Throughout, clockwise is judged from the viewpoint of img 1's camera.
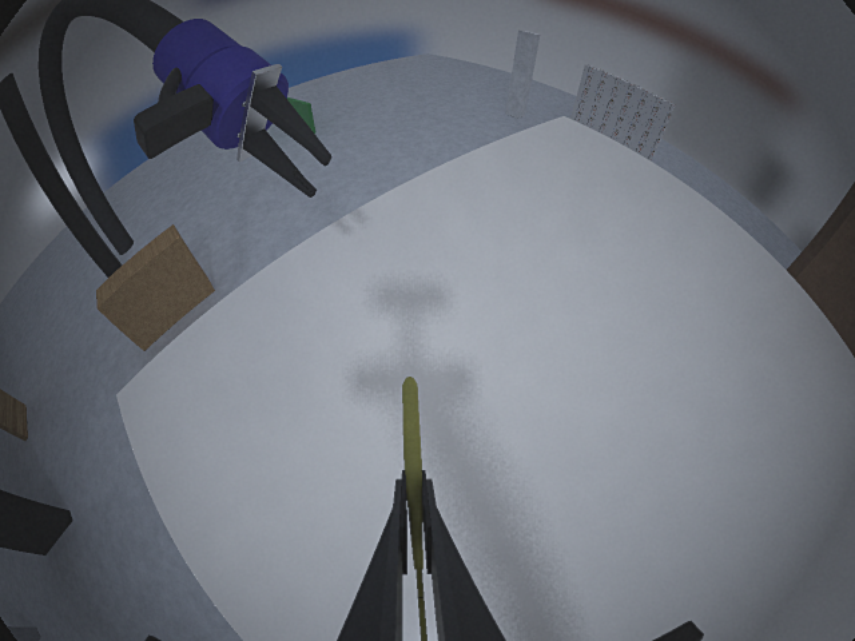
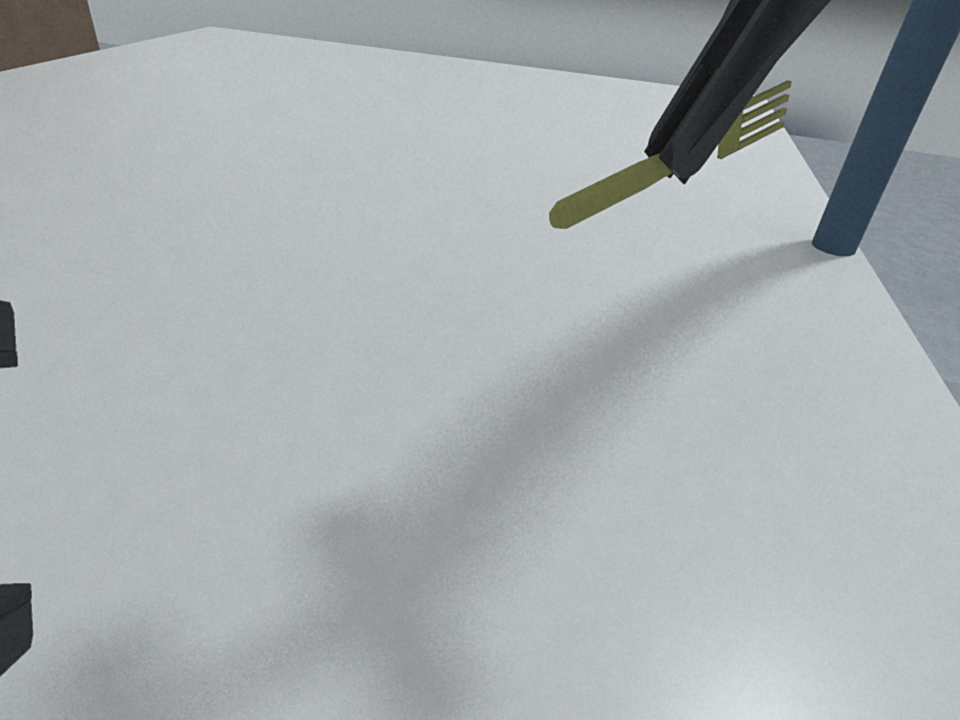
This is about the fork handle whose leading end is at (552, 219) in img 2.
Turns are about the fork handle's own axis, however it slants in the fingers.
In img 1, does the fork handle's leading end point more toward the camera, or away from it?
away

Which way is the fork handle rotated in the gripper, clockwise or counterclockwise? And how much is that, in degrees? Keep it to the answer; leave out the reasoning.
0°
